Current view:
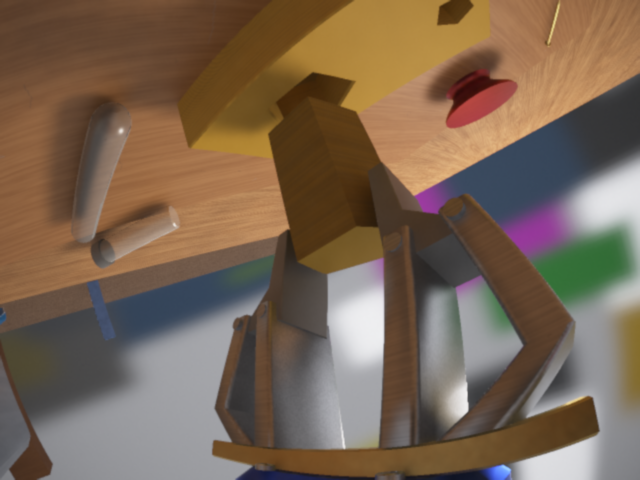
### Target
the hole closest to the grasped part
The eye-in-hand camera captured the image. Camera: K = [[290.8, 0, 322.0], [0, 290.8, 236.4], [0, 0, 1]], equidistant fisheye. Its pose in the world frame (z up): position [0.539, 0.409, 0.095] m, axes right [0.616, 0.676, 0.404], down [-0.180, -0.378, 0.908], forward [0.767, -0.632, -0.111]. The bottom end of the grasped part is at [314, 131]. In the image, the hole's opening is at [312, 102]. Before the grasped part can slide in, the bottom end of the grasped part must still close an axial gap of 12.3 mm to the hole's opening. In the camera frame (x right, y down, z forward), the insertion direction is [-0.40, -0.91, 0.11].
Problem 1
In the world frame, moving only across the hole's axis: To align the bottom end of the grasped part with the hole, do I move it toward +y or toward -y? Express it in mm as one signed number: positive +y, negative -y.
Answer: 5.5
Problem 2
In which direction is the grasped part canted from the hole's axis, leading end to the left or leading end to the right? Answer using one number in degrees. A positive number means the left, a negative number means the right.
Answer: -4
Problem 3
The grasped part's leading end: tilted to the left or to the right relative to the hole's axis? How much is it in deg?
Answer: 4 deg right
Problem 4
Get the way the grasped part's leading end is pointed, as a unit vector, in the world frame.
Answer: [0.31, -0.09, -0.95]
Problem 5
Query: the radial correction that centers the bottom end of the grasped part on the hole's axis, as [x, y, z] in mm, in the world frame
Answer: [0.7, 5.5, 0.0]
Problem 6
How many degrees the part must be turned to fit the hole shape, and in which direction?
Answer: 2° clockwise
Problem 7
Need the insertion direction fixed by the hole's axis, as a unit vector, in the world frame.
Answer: [0.00, 0.00, -1.00]
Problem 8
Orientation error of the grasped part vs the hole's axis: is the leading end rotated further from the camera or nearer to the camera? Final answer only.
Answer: Further
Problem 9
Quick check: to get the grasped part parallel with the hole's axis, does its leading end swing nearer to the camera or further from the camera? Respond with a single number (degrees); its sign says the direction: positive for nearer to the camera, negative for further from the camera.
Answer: 18
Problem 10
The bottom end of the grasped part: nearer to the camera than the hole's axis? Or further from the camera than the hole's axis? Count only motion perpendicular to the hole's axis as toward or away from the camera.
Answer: Further
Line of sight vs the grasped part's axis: 46 deg
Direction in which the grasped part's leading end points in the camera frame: [-0.26, -0.88, 0.40]
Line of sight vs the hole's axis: 59 deg
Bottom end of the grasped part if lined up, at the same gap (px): [323, 124]
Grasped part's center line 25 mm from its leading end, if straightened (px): [338, 180]
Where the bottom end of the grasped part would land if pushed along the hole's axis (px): [303, 110]
